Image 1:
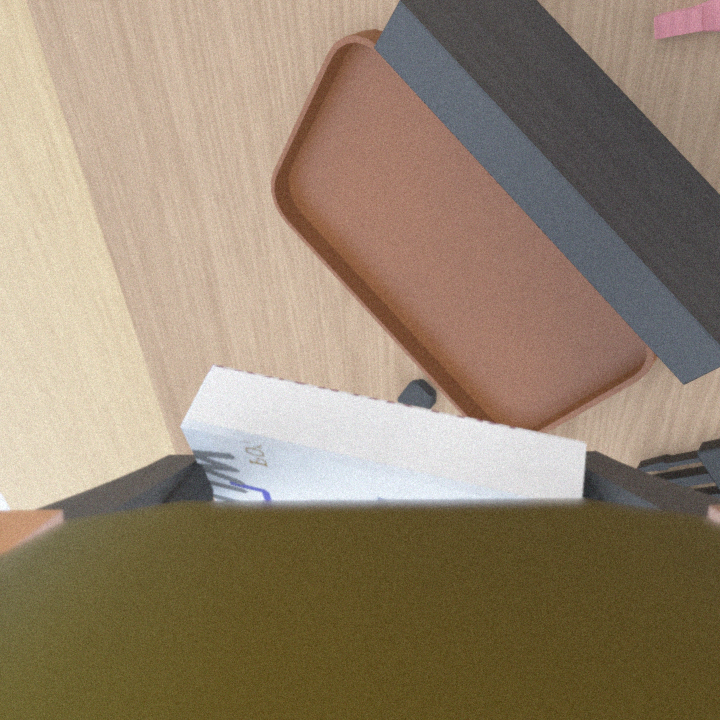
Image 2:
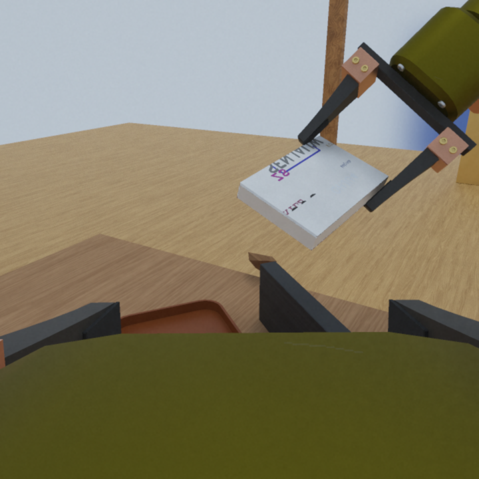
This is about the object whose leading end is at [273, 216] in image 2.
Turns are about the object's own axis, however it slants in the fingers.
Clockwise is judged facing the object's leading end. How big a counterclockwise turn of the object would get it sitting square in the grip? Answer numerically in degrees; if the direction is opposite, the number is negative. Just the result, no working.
-15

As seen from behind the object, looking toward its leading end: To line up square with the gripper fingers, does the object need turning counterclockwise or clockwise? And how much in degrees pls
15 degrees counterclockwise

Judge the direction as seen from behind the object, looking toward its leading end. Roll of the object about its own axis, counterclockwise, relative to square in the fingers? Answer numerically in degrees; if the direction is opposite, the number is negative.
-15
